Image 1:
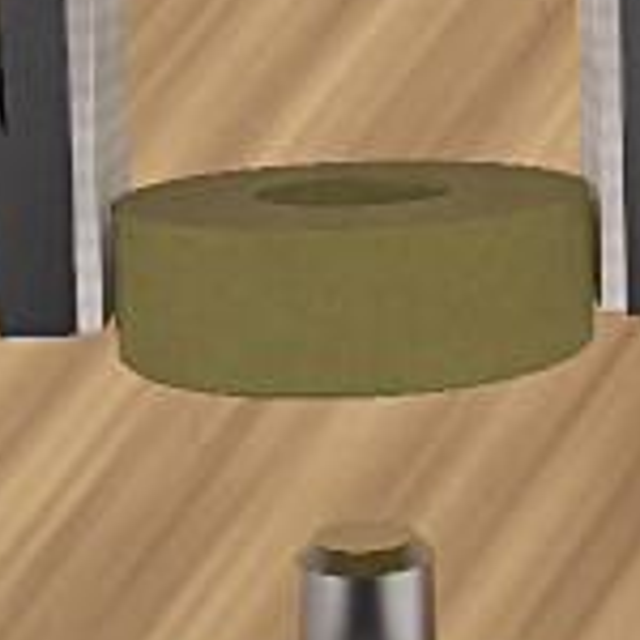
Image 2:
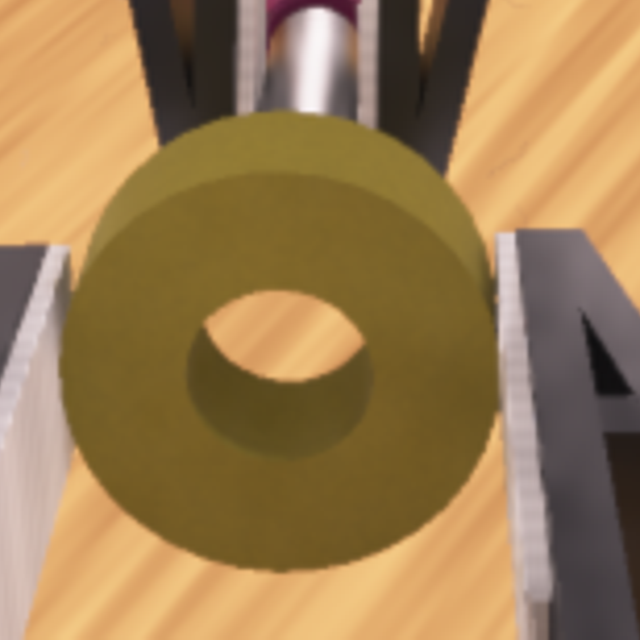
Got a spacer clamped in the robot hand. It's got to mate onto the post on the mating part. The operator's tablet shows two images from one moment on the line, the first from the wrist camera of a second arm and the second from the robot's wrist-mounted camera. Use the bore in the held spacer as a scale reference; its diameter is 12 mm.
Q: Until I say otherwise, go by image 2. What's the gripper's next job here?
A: It's lined up and straight, so push it straight on.
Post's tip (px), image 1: [364, 535]
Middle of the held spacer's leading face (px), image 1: [358, 342]
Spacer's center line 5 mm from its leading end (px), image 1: [356, 258]
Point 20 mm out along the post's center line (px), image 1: [354, 202]
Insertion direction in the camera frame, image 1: [0.03, 1.00, 0.05]
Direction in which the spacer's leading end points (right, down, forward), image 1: [0.03, 1.00, 0.05]
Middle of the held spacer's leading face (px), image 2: [288, 301]
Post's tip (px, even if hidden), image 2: [297, 216]
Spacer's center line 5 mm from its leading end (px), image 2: [283, 341]
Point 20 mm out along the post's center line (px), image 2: [280, 370]
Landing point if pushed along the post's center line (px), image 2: [297, 216]
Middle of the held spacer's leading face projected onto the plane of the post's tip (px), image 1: [364, 535]
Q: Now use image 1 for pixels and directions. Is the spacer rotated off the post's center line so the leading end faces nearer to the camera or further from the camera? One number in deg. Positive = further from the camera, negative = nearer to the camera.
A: 0
